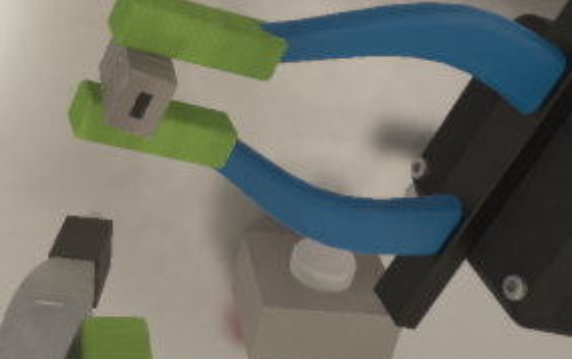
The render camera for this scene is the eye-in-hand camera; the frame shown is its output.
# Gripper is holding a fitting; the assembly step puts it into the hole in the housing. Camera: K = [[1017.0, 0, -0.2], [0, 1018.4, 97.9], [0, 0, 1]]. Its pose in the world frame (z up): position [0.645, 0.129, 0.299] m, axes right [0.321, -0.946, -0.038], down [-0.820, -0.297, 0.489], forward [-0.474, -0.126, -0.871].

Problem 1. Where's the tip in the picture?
(95, 223)
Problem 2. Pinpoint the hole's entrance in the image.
(140, 106)
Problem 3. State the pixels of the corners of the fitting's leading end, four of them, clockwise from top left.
(90, 210), (102, 211), (101, 236), (89, 235)
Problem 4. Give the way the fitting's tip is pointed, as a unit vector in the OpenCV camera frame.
[0.24, -0.25, 0.94]
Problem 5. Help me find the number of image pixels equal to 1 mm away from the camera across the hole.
5.0
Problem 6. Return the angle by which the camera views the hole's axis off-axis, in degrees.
30°
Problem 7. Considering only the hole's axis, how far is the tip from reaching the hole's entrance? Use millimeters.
2 mm
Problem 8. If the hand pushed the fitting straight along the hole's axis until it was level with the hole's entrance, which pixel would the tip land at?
(95, 217)
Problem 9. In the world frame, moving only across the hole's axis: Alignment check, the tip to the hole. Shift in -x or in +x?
+x
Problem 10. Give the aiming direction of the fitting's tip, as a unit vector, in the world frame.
[-0.17, -0.27, -0.95]
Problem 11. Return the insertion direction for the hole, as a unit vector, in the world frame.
[0.00, -0.01, -1.00]
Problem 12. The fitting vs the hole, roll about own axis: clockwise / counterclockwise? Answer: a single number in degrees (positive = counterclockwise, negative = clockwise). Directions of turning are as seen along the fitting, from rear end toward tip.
20
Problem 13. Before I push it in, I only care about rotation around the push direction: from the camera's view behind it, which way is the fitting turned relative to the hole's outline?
Counterclockwise
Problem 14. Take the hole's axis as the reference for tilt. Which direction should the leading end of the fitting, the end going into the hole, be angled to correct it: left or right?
left
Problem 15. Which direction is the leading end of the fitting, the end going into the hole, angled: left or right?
right
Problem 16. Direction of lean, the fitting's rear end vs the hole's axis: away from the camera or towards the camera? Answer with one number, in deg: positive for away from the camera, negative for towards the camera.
-16
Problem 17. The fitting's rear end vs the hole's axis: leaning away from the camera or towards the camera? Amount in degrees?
Towards, 16°
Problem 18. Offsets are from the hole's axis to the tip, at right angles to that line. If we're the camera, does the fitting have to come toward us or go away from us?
toward us
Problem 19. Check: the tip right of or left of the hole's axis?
Left
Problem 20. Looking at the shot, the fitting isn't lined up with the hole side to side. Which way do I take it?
Right
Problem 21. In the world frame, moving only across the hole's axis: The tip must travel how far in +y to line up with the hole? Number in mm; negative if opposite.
1
